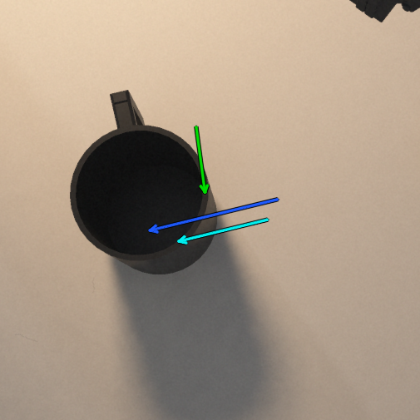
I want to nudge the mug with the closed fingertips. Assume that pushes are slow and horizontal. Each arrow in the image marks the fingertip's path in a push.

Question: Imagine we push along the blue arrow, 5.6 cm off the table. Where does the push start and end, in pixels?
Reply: From (277, 199) to (150, 230)

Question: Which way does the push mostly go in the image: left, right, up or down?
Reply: left

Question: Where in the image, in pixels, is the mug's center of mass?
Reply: (150, 199)

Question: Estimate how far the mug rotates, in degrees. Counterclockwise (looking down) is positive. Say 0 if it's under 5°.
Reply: -36
